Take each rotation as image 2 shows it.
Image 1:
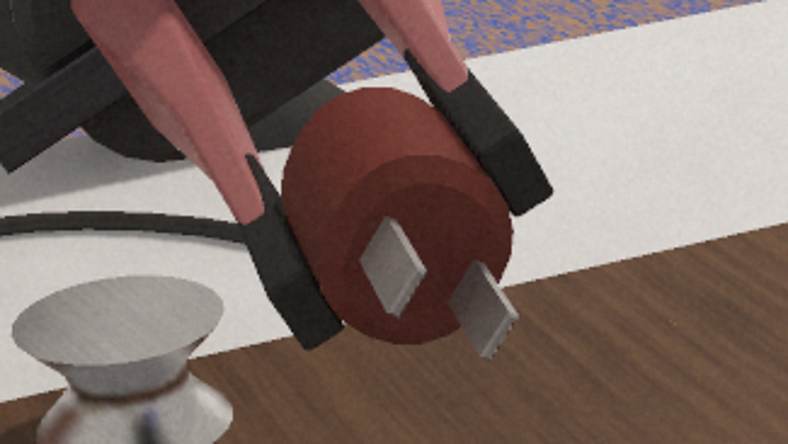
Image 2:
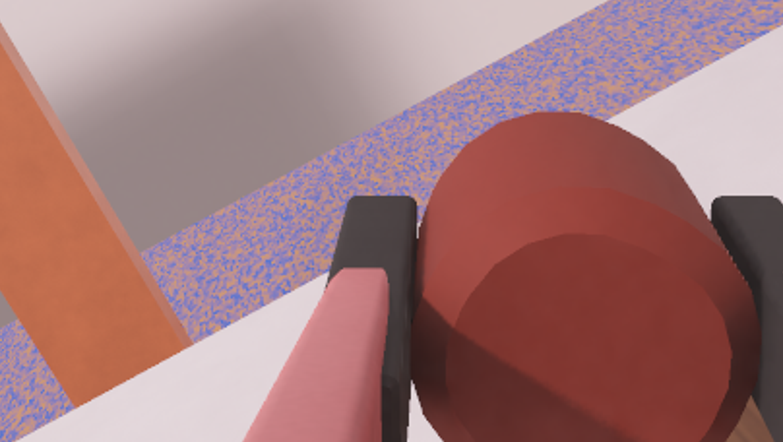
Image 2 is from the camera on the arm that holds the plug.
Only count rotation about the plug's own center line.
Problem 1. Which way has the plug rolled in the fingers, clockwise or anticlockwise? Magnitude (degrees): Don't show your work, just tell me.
Clockwise, 29°

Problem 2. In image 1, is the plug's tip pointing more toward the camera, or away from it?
Toward
